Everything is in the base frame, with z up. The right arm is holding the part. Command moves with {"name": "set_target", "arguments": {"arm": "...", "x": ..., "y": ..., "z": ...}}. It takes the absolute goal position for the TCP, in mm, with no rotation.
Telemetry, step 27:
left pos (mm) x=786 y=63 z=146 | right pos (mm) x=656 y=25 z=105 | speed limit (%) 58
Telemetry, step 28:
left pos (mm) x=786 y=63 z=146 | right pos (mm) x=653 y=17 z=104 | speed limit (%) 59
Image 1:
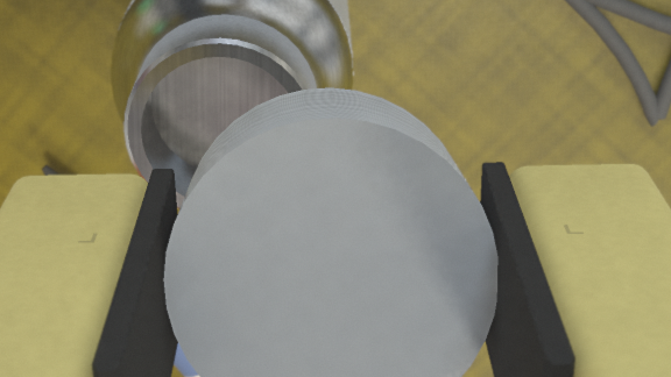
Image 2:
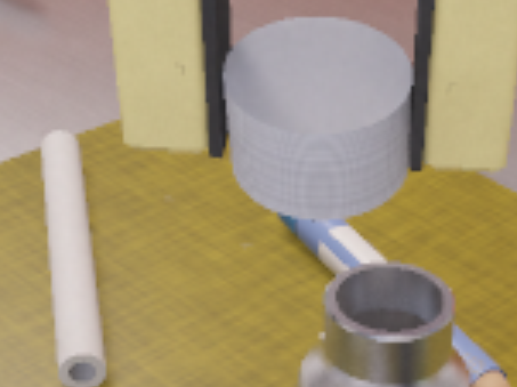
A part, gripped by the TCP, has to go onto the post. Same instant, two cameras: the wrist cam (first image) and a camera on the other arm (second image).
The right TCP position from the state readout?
x=653 y=17 z=104

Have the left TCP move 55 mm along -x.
{"name": "set_target", "arguments": {"arm": "left", "x": 731, "y": 63, "z": 146}}
